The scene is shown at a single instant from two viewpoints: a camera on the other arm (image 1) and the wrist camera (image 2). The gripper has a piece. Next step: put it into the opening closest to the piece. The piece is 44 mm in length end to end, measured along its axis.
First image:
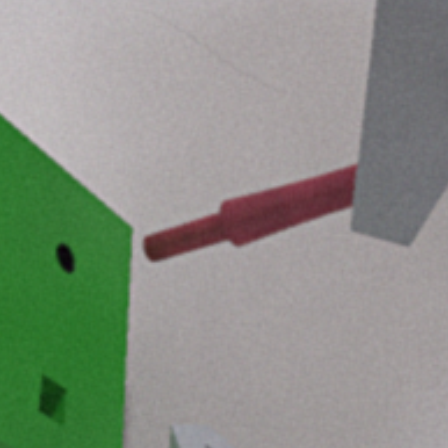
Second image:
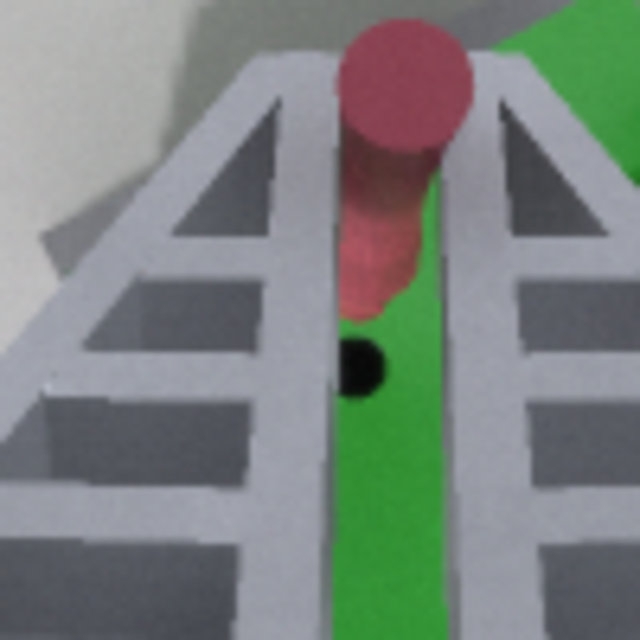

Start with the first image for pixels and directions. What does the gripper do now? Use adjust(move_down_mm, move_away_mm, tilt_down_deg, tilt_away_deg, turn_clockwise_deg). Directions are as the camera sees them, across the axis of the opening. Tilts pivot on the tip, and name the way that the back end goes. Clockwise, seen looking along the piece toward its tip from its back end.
adjust(-2.4, -0.5, -1, 3, 0)
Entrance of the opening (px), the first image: (66, 258)
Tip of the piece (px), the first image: (150, 249)
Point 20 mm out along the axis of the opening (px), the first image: (202, 209)
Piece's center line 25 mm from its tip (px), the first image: (346, 187)
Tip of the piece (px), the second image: (358, 294)
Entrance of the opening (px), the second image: (355, 367)
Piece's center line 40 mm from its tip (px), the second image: (400, 108)
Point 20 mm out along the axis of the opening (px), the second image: (349, 307)
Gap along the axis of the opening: 11.6 mm
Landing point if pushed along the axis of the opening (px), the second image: (361, 329)
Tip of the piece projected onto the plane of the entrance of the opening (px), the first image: (74, 275)
